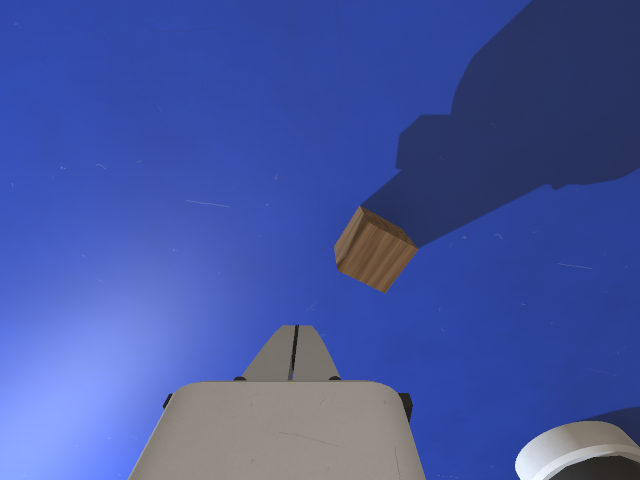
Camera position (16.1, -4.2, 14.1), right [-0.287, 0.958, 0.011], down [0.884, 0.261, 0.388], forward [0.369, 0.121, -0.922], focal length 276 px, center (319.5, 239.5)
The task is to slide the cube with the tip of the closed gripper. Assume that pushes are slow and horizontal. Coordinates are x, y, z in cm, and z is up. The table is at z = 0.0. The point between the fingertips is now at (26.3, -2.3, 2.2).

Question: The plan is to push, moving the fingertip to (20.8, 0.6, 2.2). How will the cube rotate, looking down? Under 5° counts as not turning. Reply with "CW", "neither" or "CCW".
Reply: CCW

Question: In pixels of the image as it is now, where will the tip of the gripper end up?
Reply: (383, 257)

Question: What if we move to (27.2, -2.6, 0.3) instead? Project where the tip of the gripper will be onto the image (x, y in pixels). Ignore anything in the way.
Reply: (291, 319)

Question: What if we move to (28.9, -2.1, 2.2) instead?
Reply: (289, 365)

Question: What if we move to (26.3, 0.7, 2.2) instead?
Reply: (348, 342)

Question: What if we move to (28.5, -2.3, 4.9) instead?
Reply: (282, 404)

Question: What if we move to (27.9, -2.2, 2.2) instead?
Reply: (292, 352)

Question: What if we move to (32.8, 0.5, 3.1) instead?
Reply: (313, 431)

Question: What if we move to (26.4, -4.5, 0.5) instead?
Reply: (262, 303)
